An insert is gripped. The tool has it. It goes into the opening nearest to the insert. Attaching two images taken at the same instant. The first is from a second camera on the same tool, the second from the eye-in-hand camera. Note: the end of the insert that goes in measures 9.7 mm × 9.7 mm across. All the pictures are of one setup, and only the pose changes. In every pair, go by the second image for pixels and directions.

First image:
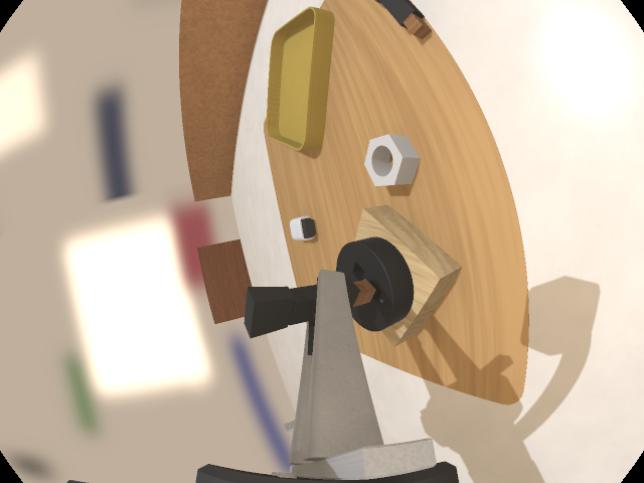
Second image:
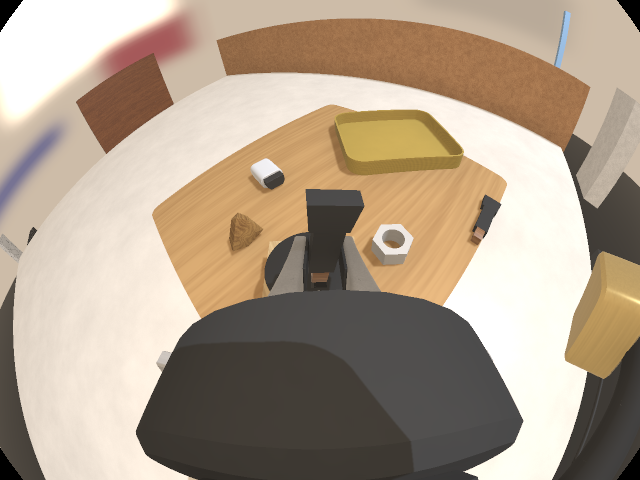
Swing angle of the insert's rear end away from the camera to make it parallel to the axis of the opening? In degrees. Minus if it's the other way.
3
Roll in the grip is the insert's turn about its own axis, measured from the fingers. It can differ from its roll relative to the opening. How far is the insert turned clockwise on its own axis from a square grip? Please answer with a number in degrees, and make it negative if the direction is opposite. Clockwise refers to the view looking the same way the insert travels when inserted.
-5
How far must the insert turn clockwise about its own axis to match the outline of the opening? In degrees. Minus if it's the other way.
5
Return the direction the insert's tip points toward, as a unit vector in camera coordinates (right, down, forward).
[-0.10, 0.57, 0.81]

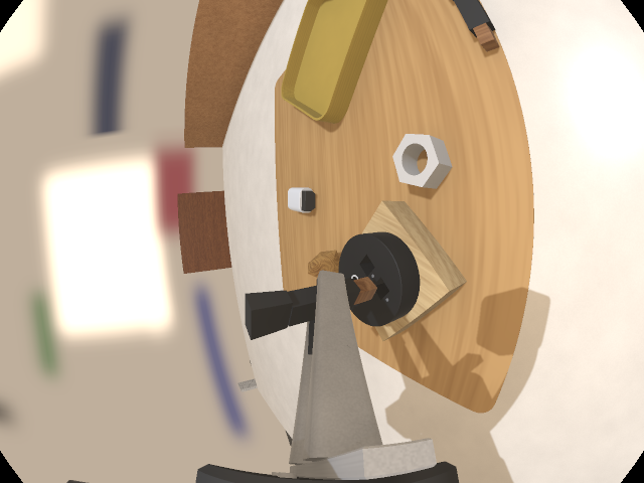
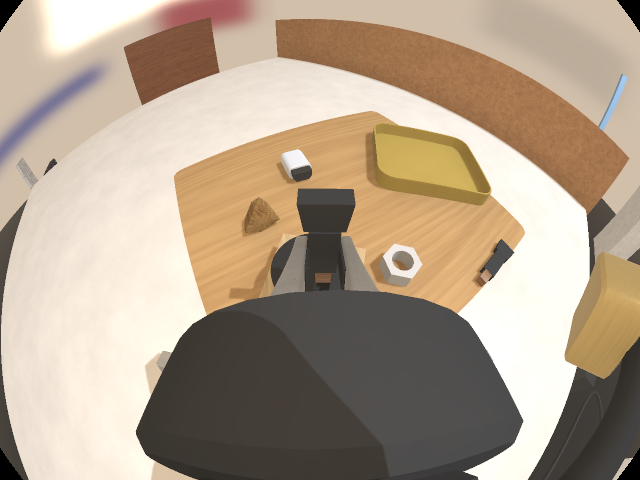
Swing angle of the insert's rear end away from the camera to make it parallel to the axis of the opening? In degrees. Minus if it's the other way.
0
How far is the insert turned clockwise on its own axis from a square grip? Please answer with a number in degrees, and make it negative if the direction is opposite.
0
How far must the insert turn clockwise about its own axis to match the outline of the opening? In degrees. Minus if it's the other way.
13
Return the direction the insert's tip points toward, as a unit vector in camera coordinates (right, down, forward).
[-0.01, 0.58, 0.81]

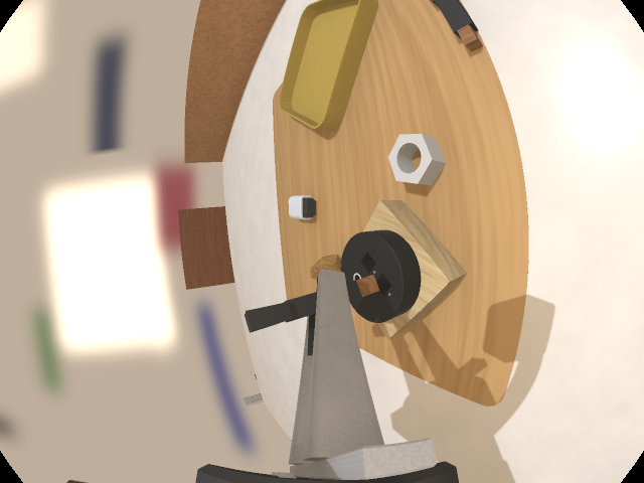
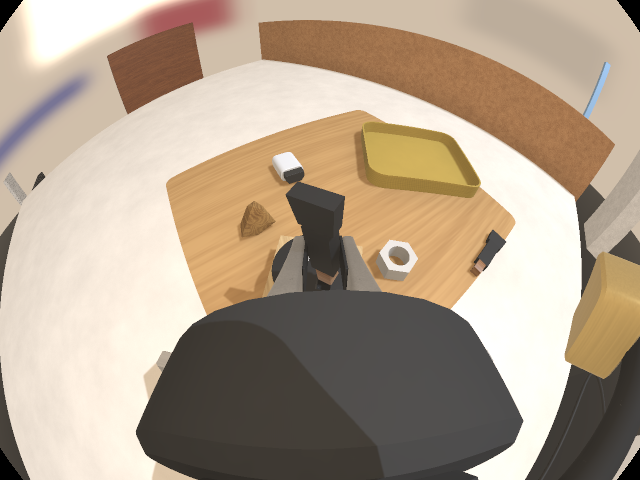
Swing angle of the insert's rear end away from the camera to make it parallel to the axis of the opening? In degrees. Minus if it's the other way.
-1
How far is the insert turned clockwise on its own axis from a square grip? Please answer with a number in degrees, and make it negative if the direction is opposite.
31
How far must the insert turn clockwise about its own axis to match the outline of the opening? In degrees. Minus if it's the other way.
-22
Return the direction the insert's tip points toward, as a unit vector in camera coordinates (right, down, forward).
[0.11, 0.59, 0.80]

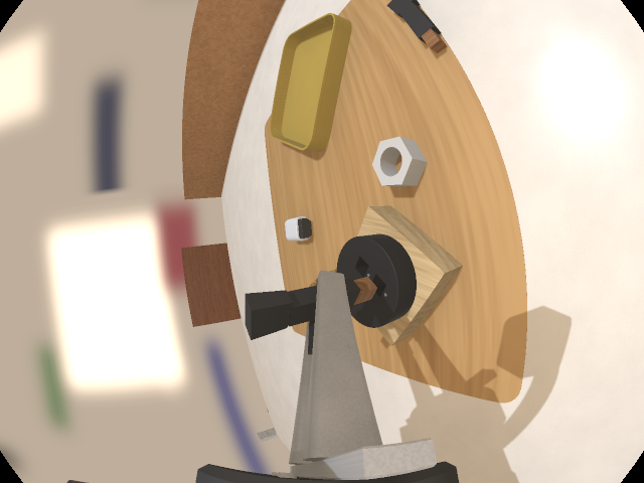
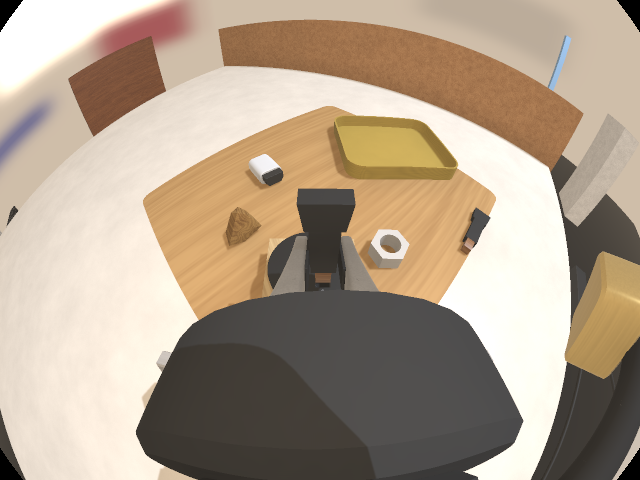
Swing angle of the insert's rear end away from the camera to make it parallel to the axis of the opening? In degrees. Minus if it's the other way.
0
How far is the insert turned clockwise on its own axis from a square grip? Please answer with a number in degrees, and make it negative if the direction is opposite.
0
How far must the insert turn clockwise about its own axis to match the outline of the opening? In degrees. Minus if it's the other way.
0
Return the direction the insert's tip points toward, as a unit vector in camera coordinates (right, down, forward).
[-0.01, 0.58, 0.81]
